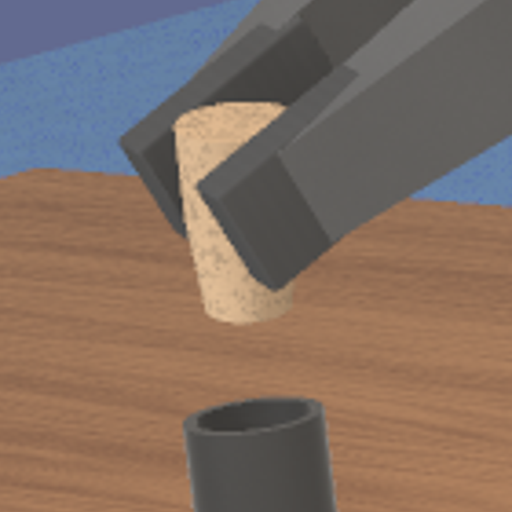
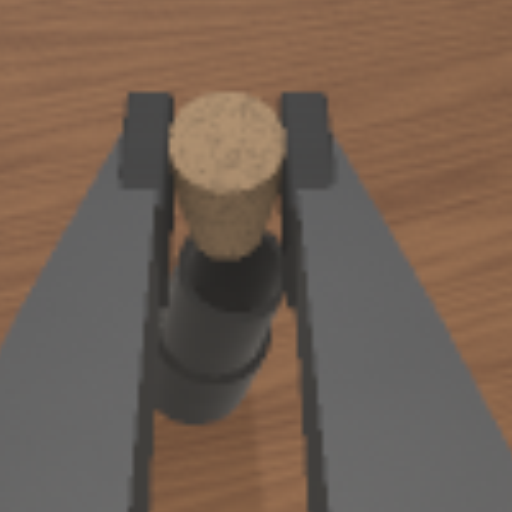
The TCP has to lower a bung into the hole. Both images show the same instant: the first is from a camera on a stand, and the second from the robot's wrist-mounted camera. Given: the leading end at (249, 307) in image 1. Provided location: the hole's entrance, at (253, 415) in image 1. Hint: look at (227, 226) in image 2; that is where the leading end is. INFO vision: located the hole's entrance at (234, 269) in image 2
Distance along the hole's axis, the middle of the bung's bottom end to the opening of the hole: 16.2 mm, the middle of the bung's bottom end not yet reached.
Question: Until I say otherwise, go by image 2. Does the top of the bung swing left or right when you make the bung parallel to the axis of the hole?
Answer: Right
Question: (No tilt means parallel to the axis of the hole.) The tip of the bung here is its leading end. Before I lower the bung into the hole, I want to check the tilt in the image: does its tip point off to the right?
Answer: Yes
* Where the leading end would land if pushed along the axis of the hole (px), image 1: (263, 420)
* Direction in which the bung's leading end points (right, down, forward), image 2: [-0.02, 0.54, 0.84]
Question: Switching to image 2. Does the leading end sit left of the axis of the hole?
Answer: Yes
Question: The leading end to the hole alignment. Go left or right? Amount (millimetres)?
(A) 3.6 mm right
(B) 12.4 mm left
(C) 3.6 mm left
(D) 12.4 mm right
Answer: A
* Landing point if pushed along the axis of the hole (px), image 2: (212, 266)
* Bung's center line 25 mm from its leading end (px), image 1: (236, 136)
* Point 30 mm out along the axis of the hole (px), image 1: (226, 206)
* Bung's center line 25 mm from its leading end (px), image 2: (226, 148)
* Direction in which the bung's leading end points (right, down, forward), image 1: [0.07, 0.93, 0.35]
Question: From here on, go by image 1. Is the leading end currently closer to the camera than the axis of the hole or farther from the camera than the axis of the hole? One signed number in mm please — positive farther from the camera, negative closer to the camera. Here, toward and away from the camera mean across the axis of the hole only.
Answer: -3.5
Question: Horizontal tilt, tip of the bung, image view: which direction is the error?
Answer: Left
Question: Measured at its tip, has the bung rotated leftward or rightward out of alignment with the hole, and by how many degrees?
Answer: Leftward, 3°
